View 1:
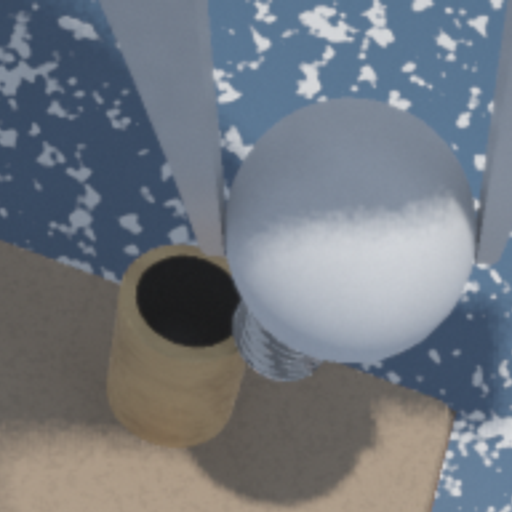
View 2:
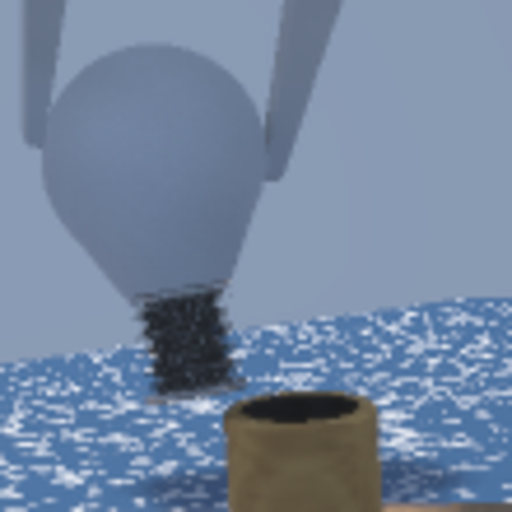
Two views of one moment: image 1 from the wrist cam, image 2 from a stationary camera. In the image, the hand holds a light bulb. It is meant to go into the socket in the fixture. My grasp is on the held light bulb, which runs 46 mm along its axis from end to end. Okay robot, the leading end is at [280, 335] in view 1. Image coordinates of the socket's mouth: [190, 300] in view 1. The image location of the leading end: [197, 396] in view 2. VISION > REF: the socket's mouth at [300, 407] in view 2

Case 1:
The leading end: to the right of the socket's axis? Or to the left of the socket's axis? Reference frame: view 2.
left
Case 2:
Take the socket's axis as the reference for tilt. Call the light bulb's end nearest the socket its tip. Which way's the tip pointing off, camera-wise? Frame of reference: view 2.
Toward the camera.
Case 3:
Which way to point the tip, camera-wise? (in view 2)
Away from the camera.
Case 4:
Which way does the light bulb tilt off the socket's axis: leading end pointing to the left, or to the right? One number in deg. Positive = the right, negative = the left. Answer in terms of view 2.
7
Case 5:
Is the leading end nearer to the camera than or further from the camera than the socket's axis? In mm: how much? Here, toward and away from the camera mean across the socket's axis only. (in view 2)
2.4 mm further
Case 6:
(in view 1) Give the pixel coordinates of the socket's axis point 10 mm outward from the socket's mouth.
[201, 254]
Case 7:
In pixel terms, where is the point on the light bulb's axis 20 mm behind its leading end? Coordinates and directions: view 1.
[322, 275]
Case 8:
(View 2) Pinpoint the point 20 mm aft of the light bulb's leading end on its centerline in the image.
[169, 243]
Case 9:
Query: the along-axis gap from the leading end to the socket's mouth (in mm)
1.6
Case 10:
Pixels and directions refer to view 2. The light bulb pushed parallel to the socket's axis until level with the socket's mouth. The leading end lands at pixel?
[197, 408]
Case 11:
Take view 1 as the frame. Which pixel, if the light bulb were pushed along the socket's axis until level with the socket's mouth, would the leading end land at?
[277, 342]
